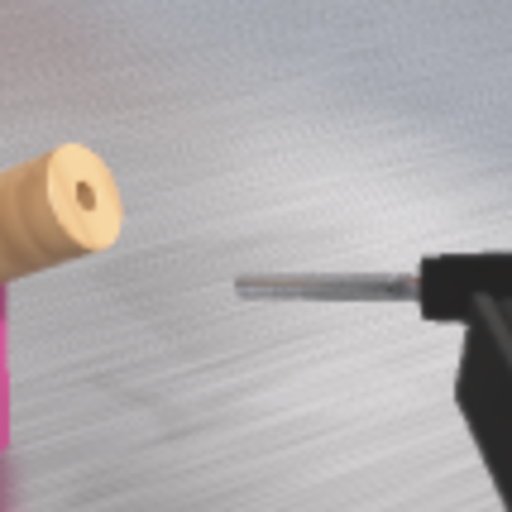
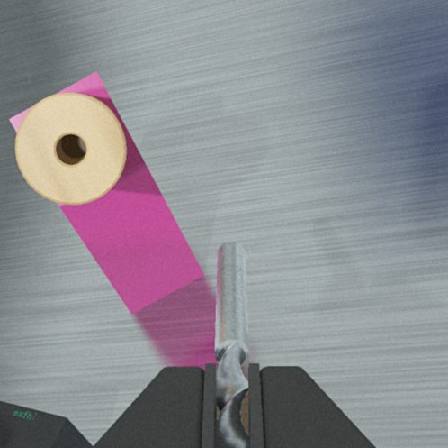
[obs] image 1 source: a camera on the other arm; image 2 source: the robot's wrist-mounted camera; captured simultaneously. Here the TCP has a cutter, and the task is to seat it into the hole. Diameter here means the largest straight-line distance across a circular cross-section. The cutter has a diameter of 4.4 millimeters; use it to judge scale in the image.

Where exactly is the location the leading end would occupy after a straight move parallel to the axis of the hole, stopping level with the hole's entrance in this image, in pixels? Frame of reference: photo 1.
(195, 299)
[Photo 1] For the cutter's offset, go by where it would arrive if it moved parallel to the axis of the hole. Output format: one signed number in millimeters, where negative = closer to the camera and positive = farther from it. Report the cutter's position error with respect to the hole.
20
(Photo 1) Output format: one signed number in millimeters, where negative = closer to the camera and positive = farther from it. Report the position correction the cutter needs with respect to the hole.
-20
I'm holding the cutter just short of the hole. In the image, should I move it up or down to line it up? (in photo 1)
up
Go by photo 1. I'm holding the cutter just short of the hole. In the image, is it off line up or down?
down
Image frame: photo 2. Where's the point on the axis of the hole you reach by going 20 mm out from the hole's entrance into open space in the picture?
(65, 158)
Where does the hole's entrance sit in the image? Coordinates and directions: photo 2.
(71, 149)
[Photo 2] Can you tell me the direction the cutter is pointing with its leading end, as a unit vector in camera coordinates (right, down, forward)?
[0.04, -0.49, 0.87]
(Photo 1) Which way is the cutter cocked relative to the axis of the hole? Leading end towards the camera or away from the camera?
away
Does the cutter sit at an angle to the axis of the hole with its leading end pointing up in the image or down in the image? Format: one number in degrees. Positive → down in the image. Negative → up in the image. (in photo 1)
-12
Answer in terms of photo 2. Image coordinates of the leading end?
(231, 252)
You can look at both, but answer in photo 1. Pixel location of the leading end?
(241, 285)
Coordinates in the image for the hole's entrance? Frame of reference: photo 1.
(87, 196)
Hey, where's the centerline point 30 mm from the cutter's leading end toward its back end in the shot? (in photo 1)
(397, 287)
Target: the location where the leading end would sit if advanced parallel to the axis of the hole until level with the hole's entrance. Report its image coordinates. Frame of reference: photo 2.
(223, 242)
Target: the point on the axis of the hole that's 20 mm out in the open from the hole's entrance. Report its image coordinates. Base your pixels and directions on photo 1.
(187, 157)
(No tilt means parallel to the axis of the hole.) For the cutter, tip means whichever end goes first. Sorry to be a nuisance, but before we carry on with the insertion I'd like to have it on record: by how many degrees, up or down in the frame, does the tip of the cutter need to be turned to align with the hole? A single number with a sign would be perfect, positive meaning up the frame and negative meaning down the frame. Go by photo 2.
-15°
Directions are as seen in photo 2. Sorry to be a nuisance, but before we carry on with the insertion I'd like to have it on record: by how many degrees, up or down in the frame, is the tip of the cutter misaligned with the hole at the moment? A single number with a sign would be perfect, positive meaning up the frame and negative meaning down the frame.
+15°
